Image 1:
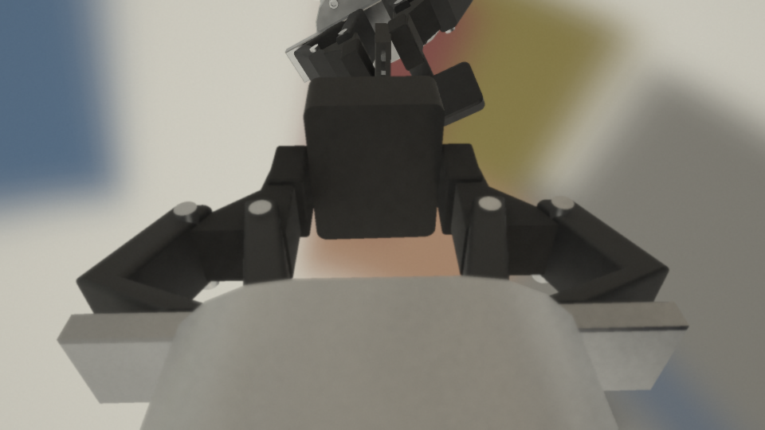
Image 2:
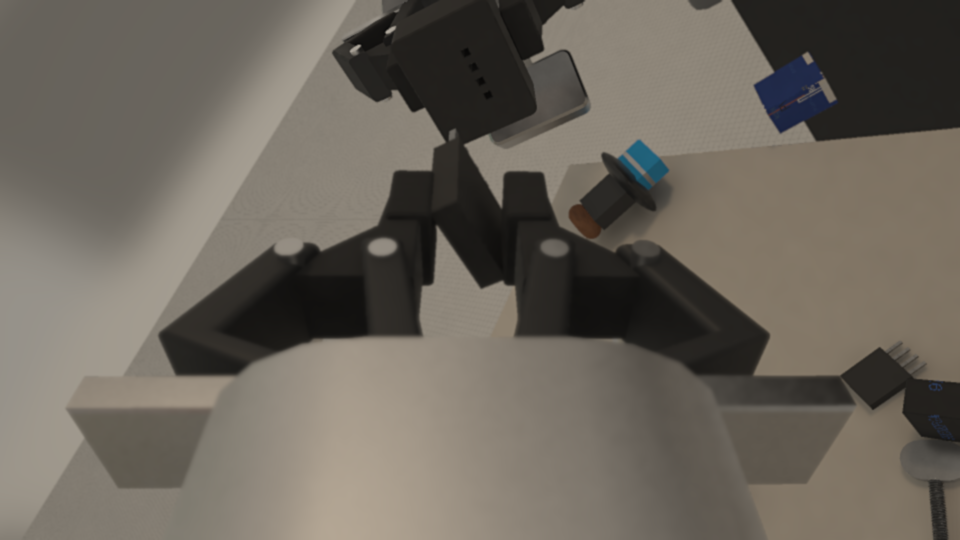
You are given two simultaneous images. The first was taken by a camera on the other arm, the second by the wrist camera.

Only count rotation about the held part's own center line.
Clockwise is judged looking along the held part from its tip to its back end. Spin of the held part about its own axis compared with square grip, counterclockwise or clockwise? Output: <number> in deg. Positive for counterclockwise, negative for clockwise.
-28

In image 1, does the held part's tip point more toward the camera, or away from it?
toward

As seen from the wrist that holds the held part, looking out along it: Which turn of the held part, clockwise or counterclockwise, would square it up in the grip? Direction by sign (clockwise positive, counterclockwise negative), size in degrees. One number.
28
